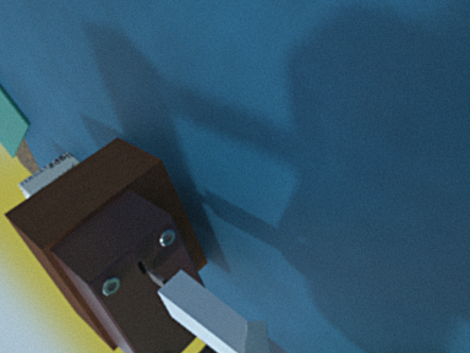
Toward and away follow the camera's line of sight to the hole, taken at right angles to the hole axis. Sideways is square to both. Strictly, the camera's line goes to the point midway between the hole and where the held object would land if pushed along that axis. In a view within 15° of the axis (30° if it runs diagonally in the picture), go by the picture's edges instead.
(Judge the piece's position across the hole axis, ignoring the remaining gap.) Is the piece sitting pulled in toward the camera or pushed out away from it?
Pushed out away from the camera, 2.9 mm.
